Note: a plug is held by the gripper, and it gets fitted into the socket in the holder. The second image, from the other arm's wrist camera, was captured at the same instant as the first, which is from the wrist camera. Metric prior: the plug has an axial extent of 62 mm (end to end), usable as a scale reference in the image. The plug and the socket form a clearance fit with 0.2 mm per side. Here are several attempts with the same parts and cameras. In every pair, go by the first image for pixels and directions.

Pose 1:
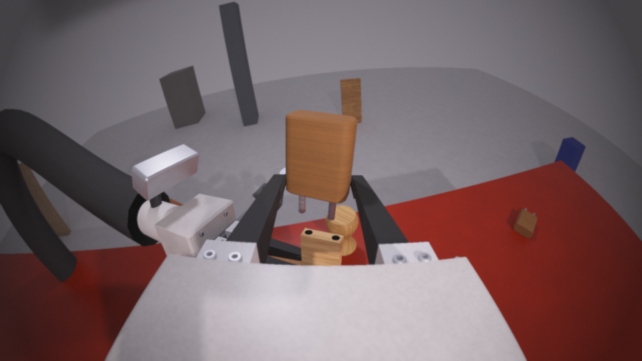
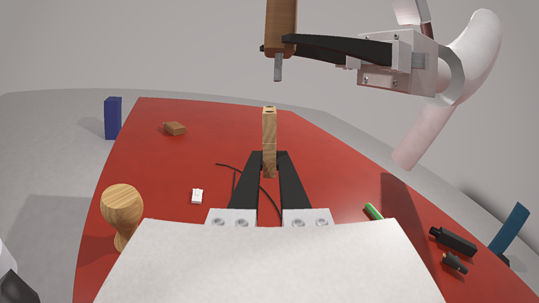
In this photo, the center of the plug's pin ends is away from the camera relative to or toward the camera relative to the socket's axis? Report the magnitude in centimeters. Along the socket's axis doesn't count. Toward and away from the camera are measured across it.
toward, 0.38 cm
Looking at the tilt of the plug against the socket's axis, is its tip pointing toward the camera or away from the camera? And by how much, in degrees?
away, 3.9°
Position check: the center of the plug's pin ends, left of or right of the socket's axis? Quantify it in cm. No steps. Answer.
left, 0.39 cm

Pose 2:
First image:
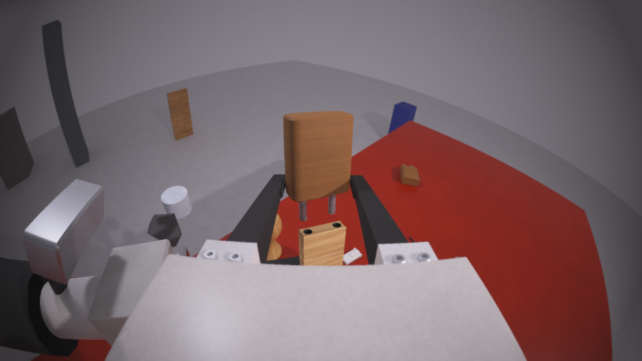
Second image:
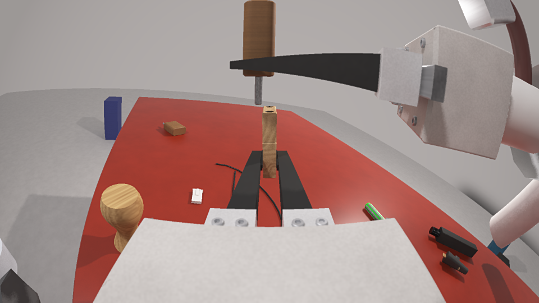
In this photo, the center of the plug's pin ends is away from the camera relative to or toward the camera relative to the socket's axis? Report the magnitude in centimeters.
away, 0.62 cm
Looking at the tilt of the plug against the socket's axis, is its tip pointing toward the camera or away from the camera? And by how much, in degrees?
away, 1.6°
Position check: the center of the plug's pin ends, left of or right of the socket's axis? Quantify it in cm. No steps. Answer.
left, 0.32 cm

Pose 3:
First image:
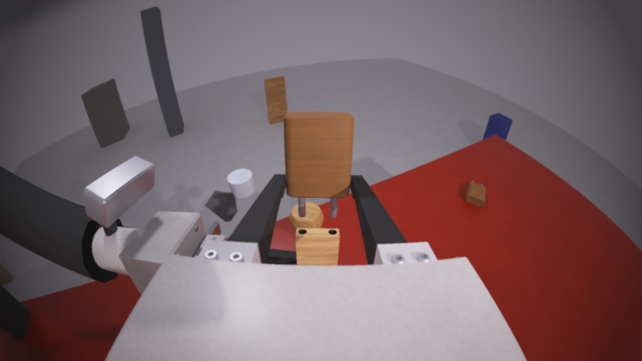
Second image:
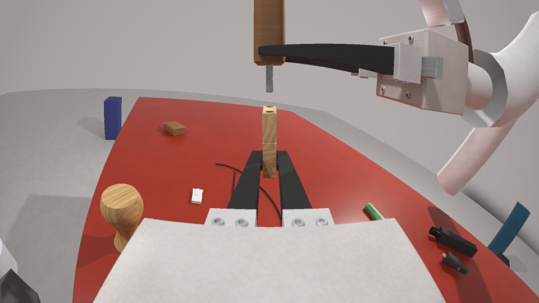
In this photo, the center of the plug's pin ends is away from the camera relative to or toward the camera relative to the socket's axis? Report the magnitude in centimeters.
0.00 cm
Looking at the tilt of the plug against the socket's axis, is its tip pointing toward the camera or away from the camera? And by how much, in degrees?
0.0°
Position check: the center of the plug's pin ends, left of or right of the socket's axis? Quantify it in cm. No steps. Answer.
0.00 cm

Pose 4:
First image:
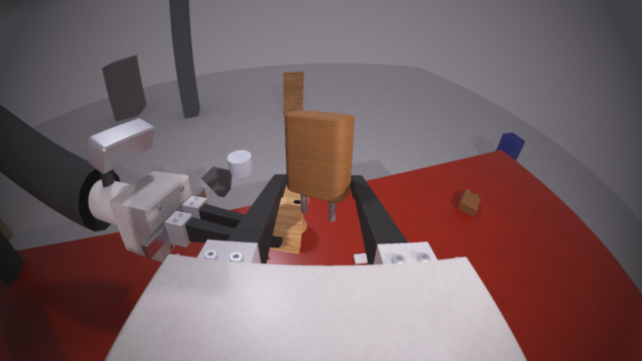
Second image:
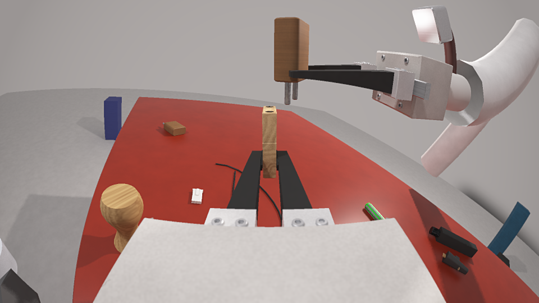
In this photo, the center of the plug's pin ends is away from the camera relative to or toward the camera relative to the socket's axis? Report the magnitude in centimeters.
toward, 1.95 cm
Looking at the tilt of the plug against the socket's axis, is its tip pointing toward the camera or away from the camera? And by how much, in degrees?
toward, 0.6°
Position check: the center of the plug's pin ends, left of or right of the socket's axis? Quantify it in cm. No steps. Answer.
right, 2.25 cm

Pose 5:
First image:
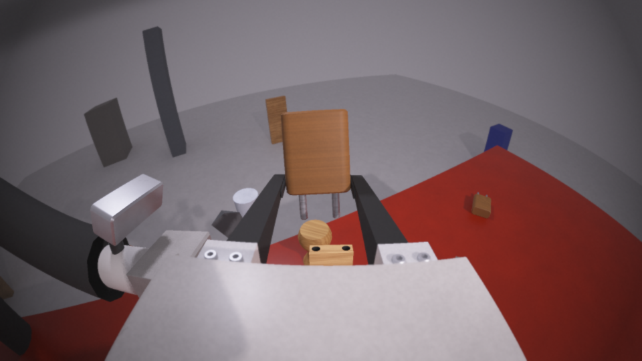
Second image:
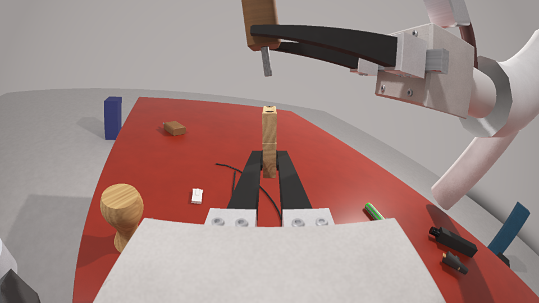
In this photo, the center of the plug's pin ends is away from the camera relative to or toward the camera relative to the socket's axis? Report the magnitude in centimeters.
away, 0.05 cm
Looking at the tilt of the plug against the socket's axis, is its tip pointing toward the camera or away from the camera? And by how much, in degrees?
toward, 6.9°
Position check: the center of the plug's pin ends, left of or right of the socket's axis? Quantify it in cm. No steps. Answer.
left, 0.66 cm
